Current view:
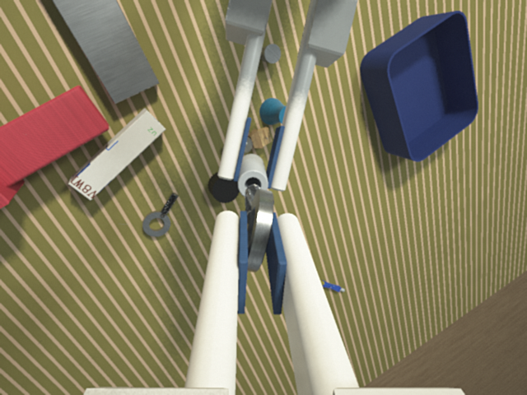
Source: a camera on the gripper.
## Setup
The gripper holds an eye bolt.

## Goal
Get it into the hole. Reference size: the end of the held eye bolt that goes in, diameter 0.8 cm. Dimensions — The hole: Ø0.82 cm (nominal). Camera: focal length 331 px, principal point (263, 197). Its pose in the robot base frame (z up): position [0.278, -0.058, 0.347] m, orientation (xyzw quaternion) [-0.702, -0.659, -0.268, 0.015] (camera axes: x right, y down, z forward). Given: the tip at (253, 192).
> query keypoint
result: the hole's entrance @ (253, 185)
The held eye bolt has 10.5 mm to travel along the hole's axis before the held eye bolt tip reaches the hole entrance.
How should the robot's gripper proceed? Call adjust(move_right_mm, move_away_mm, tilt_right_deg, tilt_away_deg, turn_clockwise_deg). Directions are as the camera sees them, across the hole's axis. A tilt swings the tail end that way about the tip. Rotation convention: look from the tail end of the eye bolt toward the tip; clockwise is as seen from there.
adjust(0.0, 0.0, 0, 0, 0)
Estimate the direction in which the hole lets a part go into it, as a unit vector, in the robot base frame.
[0.00, 0.34, -0.94]
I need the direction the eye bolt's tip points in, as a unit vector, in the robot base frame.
[0.00, 0.34, -0.94]
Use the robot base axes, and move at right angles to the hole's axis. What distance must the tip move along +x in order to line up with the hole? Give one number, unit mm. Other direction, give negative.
0
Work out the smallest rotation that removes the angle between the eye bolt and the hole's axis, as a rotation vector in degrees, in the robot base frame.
[0, 0, 0]
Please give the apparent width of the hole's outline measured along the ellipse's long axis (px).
17 px
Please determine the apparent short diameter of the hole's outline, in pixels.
16 px
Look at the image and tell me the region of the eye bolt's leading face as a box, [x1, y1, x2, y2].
[245, 184, 261, 200]
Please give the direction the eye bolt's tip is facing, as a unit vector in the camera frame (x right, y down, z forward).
[-0.06, -0.36, 0.93]
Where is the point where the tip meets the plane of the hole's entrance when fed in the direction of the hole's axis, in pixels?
(253, 185)
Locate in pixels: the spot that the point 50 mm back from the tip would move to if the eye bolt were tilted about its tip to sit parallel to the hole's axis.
(258, 246)
